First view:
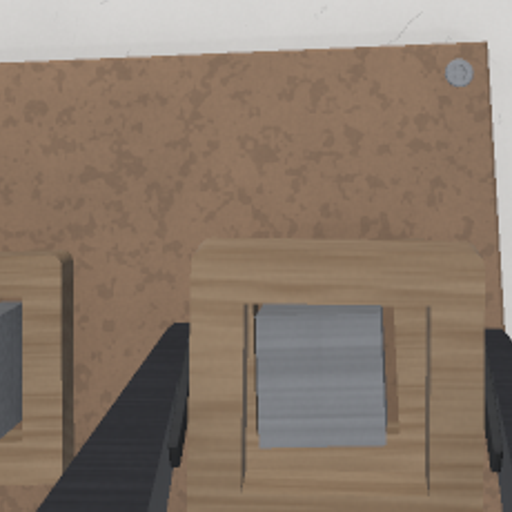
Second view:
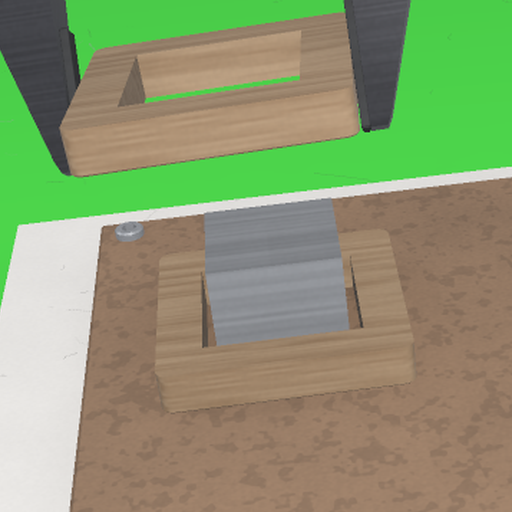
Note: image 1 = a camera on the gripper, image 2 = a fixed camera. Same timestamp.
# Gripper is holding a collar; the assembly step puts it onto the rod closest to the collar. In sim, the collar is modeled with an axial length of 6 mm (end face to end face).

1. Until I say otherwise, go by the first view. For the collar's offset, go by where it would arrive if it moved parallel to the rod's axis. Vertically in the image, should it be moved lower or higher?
Lower
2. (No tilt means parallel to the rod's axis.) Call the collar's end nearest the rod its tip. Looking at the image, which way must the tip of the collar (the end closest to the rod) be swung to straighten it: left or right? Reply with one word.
right
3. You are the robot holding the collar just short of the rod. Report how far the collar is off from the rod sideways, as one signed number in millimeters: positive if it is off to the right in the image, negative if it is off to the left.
+4.0 mm
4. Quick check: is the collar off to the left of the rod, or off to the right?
It's off to the right.
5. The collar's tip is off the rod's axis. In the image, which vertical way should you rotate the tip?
Down
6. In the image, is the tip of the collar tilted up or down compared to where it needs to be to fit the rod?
up
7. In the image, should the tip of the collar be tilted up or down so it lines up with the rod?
down
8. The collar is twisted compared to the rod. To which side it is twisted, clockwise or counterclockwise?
Clockwise
